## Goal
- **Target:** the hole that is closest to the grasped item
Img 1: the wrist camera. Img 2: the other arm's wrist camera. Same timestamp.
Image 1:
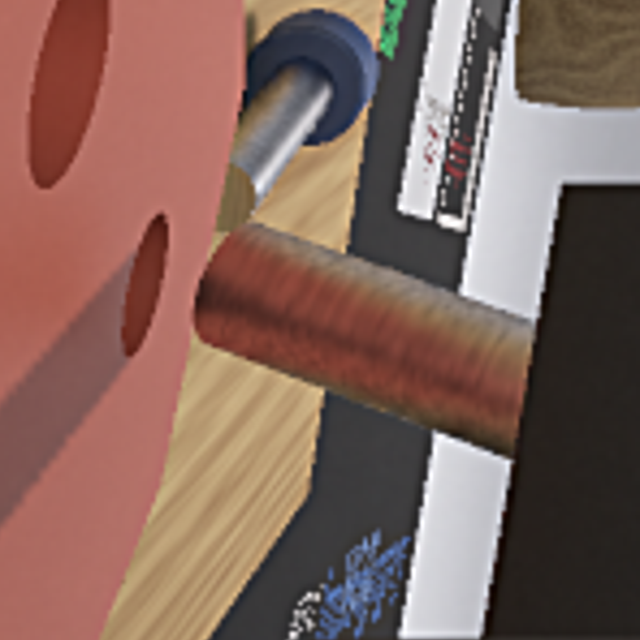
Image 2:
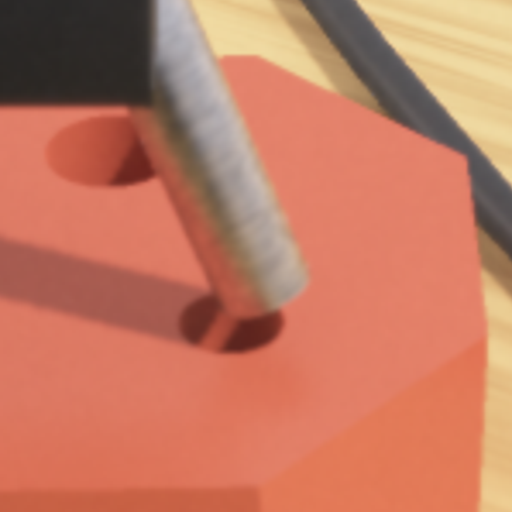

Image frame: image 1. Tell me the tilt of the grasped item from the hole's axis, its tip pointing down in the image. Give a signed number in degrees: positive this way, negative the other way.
-10
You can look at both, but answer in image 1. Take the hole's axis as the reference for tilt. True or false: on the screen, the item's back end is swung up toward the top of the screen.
False
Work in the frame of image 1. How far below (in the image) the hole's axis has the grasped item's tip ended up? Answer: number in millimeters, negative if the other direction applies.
-1
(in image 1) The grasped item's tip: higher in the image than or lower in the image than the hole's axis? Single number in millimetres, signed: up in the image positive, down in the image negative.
1
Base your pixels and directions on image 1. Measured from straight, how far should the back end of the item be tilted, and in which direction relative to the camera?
20°, away from the camera
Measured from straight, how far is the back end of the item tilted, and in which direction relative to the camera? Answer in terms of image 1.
20°, toward the camera
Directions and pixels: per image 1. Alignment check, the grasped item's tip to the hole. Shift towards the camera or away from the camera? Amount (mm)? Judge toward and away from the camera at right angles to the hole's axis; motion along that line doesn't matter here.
3 mm towards
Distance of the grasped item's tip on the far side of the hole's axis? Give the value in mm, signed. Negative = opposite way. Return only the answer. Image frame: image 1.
3
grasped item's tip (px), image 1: (233, 283)
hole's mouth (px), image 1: (145, 284)
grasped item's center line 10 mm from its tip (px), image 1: (409, 348)
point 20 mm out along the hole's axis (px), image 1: (570, 341)
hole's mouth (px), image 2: (231, 322)
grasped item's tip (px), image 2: (265, 289)
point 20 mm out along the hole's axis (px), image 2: (222, 37)
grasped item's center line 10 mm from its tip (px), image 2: (201, 149)
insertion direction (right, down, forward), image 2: [0.01, 0.78, 0.62]
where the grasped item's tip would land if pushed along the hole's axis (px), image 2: (266, 335)
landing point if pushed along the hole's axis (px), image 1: (161, 273)
